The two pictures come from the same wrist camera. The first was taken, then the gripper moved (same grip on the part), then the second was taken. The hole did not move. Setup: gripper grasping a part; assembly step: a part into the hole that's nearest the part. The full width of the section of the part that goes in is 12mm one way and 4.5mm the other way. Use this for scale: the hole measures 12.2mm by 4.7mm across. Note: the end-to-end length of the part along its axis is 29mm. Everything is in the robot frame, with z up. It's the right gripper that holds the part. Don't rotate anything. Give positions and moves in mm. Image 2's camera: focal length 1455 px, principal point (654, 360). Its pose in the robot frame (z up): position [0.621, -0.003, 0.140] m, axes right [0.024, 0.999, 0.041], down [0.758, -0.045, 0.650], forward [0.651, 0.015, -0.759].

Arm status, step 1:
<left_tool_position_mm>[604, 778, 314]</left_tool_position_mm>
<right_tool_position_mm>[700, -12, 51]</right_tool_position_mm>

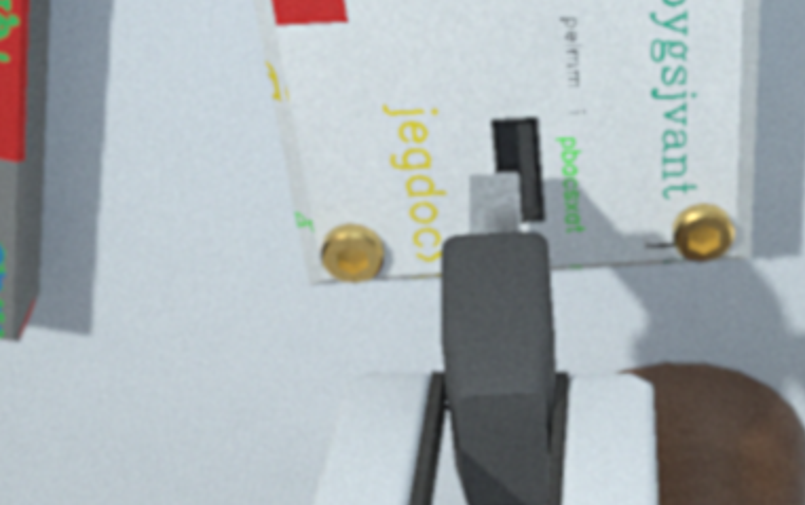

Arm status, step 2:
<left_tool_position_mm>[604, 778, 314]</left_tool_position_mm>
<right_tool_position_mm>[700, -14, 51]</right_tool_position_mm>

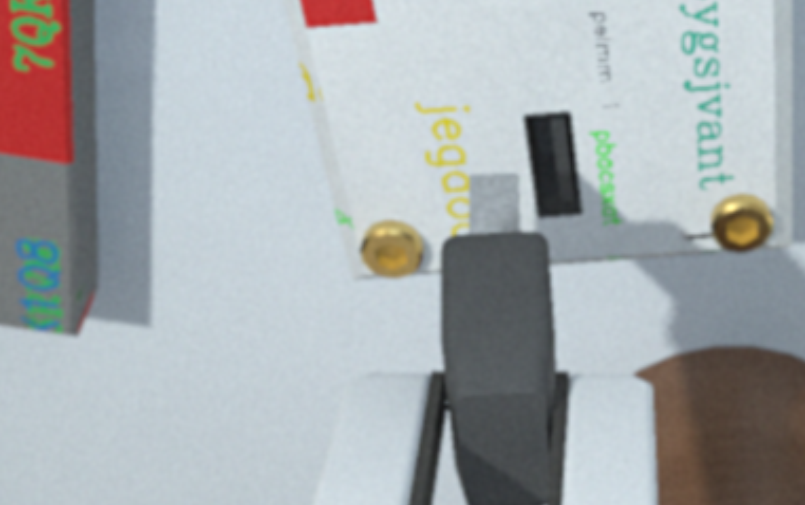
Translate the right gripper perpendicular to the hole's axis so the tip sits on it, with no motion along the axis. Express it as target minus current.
[0, 5, 0]

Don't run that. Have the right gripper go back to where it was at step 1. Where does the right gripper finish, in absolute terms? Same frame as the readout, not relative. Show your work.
Now at [700, -14, 51]
Move by [0, 2, 0]
x: 700 + 0 = 700
y: -14 + 2 = -12
z: 51 + 0 = 51
=> [700, -12, 51]

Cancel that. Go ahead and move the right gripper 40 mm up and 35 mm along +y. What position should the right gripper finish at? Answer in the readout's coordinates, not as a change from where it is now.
[700, 21, 91]
